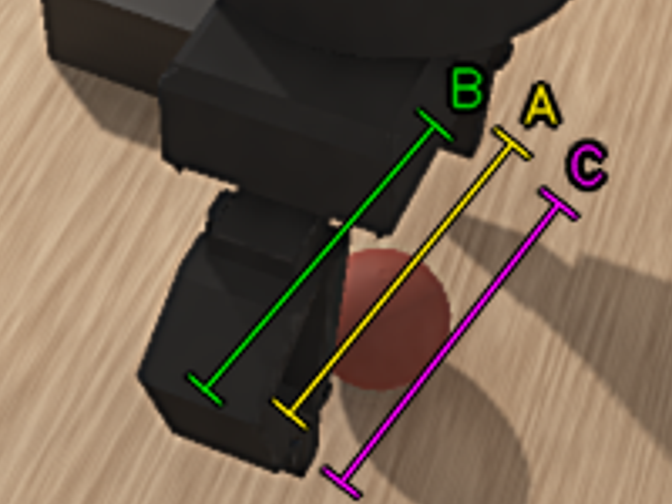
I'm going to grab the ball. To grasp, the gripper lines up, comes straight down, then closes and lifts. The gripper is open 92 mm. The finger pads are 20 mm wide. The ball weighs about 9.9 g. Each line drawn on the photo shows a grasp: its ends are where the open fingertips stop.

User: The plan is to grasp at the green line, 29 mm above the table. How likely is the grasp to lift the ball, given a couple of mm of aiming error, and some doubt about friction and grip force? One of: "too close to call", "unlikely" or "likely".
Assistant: unlikely
